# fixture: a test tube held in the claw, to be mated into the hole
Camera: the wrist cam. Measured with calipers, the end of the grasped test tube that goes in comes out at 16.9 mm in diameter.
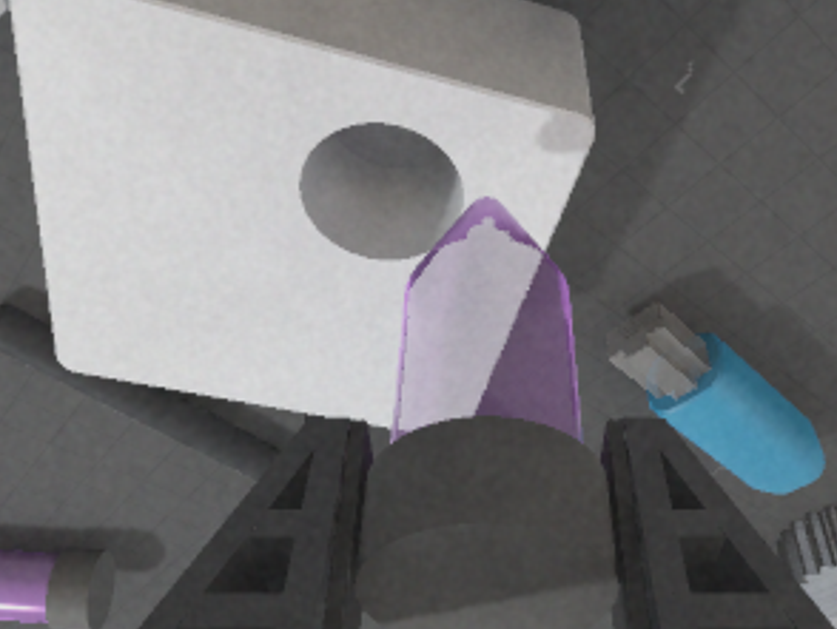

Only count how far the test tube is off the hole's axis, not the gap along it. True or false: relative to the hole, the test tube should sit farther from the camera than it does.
True
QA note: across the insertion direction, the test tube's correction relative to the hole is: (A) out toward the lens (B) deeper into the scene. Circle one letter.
B
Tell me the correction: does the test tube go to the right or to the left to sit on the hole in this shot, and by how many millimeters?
To the left, 12.5 millimeters
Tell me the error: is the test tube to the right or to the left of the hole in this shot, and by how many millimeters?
To the right, 12.5 millimeters
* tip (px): (486, 212)
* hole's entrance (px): (382, 196)
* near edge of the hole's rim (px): (383, 123)
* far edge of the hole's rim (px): (381, 260)
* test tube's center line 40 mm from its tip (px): (486, 505)
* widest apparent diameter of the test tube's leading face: 37 px
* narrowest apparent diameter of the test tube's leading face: 30 px
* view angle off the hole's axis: 36°
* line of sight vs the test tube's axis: 37°
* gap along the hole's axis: 8.5 mm
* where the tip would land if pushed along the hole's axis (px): (486, 168)
